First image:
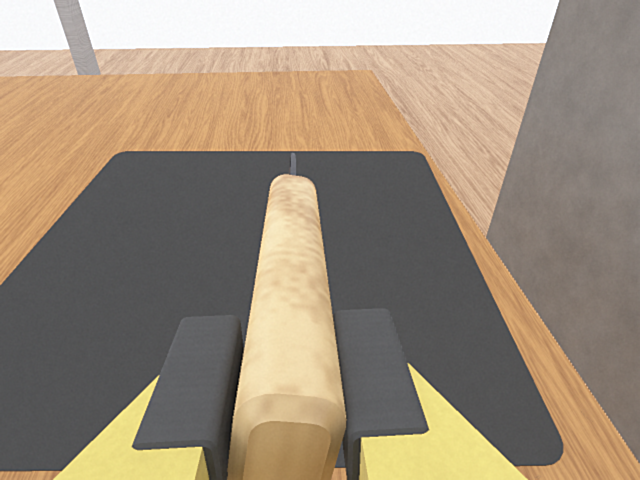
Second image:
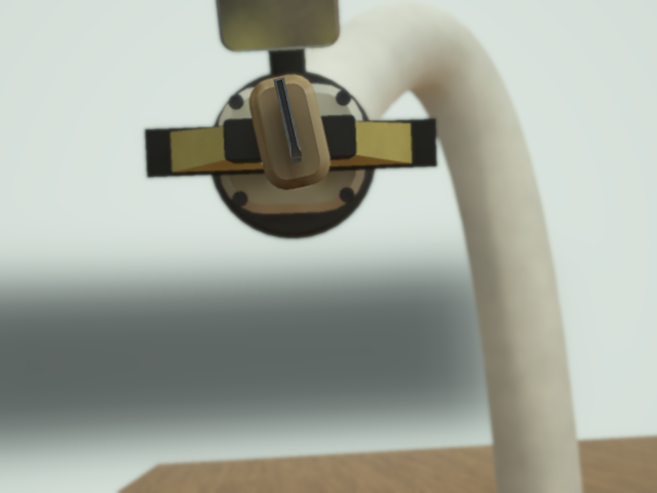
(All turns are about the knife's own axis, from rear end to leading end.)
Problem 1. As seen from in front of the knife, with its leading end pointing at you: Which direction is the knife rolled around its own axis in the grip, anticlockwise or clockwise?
anticlockwise
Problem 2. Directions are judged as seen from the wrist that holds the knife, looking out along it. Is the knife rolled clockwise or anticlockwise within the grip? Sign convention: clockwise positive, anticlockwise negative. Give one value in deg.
11
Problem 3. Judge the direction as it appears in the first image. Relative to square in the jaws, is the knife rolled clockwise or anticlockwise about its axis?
clockwise
